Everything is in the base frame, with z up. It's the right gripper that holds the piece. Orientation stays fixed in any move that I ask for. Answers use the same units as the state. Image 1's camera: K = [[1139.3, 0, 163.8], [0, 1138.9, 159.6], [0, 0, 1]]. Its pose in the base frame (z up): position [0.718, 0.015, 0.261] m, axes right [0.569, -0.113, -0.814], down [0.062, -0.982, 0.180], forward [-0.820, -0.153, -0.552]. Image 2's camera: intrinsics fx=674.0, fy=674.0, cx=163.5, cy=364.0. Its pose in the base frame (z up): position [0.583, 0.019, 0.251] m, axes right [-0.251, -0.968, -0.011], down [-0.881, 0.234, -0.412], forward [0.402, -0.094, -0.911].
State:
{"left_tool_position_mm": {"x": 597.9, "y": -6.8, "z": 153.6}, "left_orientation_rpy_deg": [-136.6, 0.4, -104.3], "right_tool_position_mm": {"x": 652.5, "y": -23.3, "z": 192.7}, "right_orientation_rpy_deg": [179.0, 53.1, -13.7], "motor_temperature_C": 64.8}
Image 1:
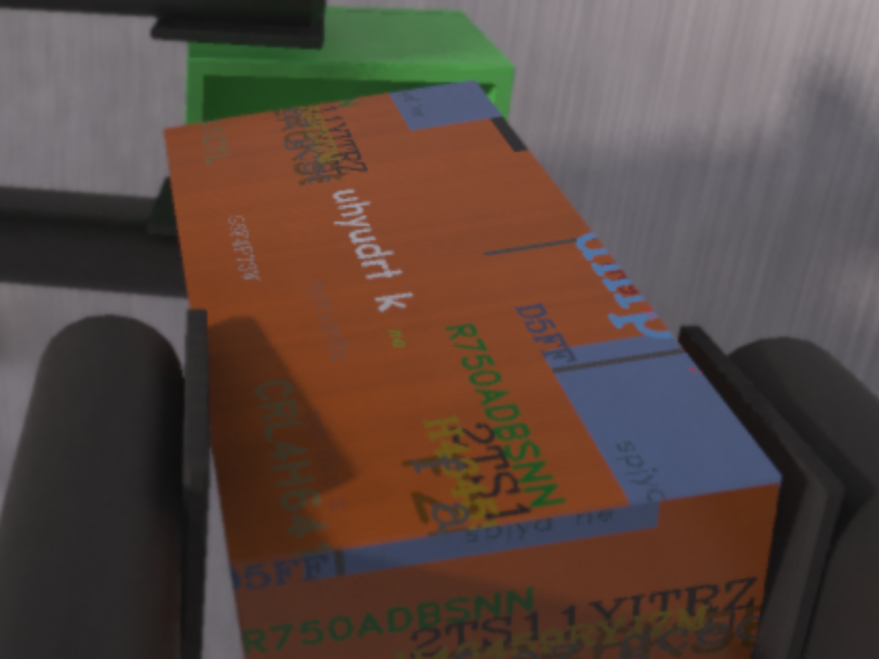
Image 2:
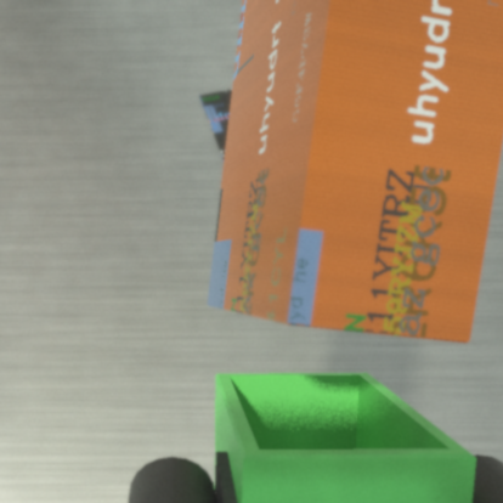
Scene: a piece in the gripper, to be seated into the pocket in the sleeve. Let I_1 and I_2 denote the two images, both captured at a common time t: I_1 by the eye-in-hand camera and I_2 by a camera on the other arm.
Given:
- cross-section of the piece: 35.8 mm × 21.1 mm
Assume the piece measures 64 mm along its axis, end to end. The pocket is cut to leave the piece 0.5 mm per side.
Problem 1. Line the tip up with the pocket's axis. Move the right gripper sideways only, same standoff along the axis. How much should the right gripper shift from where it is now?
{"x": 1.8, "y": -2.3, "z": -3.0}
